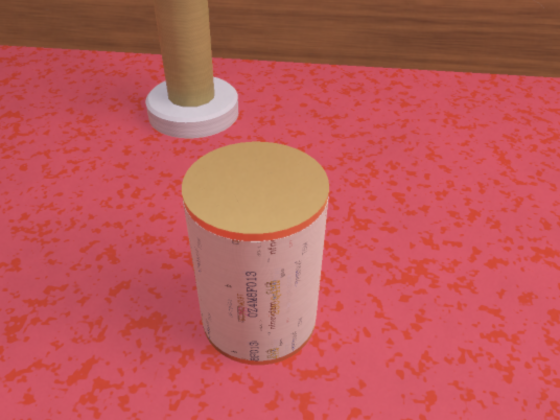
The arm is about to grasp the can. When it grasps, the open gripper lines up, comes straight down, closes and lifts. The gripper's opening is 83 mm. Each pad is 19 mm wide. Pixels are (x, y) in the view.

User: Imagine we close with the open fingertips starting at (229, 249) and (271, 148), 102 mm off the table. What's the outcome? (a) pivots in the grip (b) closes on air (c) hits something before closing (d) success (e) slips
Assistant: d
